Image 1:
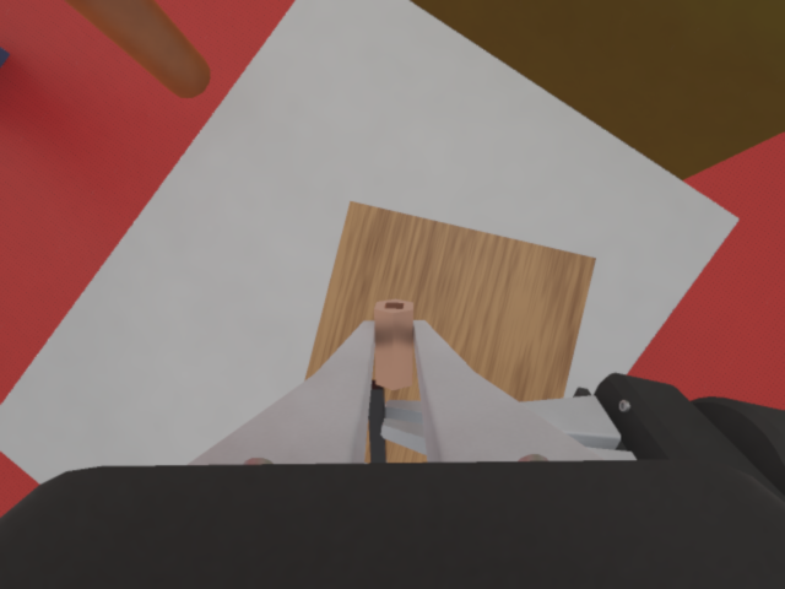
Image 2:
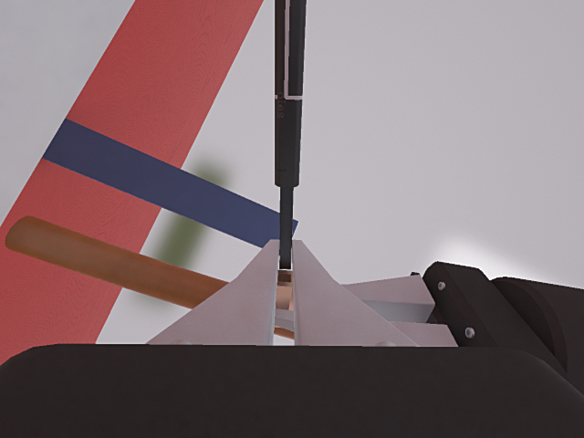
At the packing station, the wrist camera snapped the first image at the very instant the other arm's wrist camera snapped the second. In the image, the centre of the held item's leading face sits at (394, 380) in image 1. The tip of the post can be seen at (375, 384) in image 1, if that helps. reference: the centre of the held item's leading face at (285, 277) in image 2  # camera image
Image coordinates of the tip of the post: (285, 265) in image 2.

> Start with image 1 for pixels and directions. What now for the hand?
Swing the held item's tail end 5.8° to the near side, pivoting on its leading end. Move the held item 7 mm left and 1 mm to the far side. Then guide it straight on.

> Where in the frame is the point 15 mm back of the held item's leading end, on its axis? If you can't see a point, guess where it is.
(394, 343)

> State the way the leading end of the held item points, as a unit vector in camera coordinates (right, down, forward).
[0.00, 0.96, 0.29]

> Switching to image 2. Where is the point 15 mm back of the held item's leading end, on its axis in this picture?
(281, 299)

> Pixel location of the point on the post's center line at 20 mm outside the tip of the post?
(284, 293)

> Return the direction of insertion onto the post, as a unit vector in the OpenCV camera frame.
[0.03, -0.88, -0.47]

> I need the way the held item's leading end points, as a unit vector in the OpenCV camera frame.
[0.13, -0.88, -0.45]

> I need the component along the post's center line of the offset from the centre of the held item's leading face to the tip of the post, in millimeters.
2 mm

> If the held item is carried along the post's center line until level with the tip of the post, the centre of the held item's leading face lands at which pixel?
(285, 274)

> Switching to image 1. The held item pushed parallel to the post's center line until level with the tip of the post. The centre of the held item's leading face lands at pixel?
(394, 385)

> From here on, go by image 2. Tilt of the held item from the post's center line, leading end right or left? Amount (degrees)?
Right, 5.8°

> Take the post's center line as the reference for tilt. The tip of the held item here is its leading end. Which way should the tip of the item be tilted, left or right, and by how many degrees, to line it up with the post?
Left, 5.8 degrees
